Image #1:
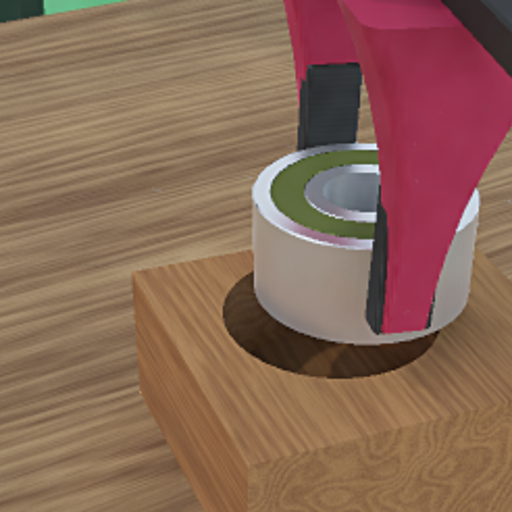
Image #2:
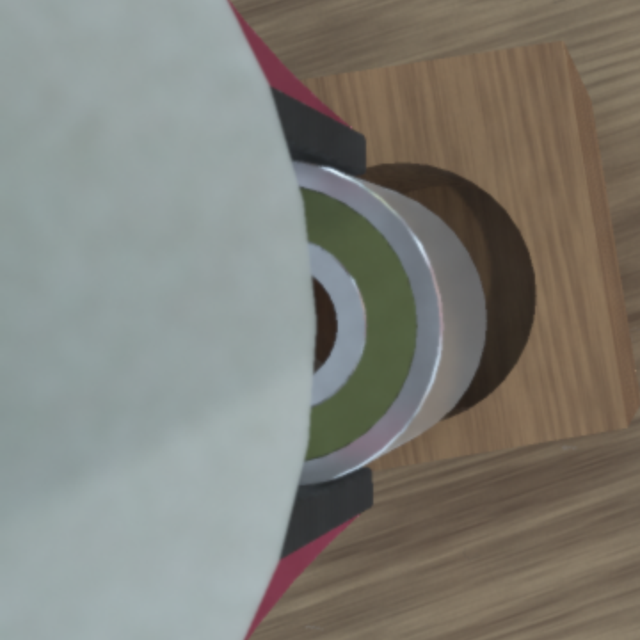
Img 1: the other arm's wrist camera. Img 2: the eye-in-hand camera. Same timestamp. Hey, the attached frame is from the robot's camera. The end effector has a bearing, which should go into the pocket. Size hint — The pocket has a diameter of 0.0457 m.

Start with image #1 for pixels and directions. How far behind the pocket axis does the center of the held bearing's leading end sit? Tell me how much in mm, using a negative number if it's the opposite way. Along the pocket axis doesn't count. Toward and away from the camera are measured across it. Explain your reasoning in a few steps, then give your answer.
Image #1: leading end at [361, 284], pocket at [331, 313]
Image #2: leading end at [349, 318], pocket at [403, 294]
Let g be the gap along the axis, d the offset away from image #1's camera, and s the offset to the right in image #1
s ≈ 5.8 mm
In image #1 it looks 6.3 mm out along the axis: 0.84 g + 0.55 d - 0.01 s = 6.3
In image #2 it looks 4.7 mm across the axis (down is positive): 0.97 d - 0.24 s = 4.7
Solving: g = 3.5 mm, d = 6.3 mm
Answer: 6.3
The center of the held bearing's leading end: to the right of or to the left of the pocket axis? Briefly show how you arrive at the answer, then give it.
Leading end at [361, 284], pocket at [331, 313]
Gap along the axis ≈ 3.5 mm
Pushed straight in, it lands at [360, 298]
Its miss has a component of 27.3 px to the right
Scale that way ≈ 4.74 px/mm
Offset = 27.3 / 4.74 = 5.8 mm
Answer: Right
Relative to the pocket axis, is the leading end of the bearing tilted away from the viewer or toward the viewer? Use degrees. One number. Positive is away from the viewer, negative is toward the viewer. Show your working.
If it were straight, the bearing would be seen about 58° from end-on
It's seen about 60° from end-on
Its rear end leans 60 - 58 = 2° away from the viewer, so its leading end points toward the viewer
Answer: -2
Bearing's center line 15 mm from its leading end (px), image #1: [364, 219]
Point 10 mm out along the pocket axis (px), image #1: [334, 271]
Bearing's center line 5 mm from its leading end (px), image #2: [333, 320]
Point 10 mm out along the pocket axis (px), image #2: [375, 292]
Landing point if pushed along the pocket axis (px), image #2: [359, 318]
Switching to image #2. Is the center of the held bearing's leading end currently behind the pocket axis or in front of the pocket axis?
Behind
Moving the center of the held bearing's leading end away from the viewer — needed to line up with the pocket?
No
